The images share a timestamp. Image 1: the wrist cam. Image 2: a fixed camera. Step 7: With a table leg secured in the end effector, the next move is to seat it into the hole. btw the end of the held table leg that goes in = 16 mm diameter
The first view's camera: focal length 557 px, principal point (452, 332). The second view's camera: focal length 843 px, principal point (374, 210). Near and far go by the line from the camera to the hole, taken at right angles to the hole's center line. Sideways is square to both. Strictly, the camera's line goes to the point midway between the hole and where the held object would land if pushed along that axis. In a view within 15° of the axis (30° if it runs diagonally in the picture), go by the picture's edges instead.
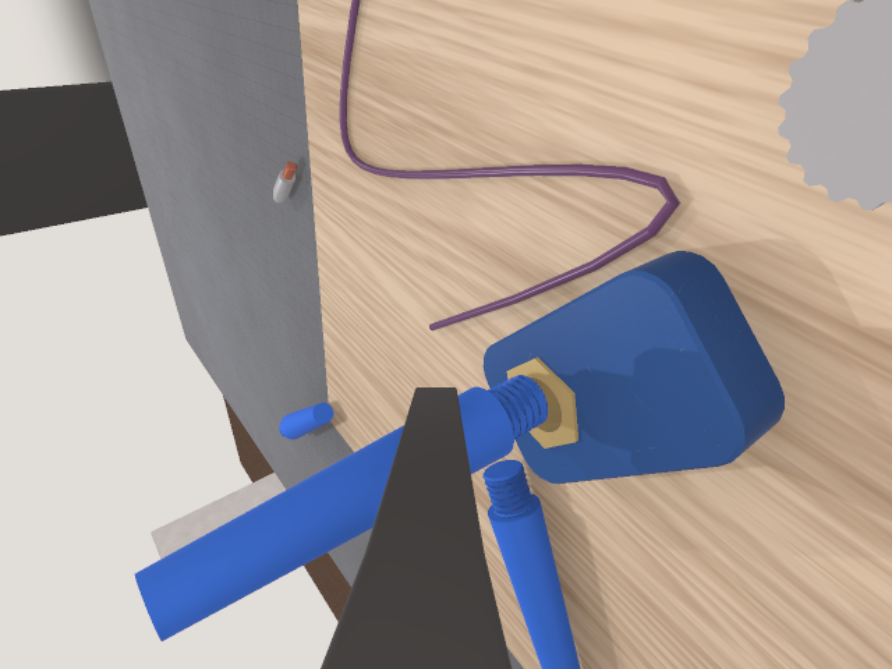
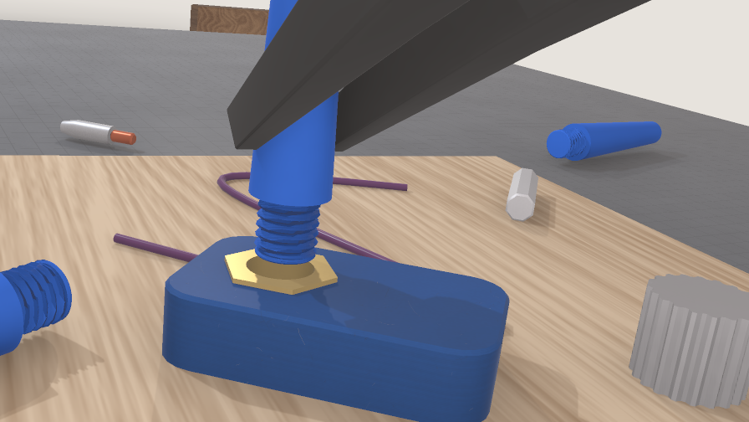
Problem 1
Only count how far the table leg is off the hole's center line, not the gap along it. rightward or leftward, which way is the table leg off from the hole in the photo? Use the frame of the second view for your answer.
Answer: rightward
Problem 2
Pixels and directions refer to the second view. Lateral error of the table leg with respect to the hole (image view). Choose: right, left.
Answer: Right
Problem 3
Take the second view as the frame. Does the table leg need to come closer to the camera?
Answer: Yes.
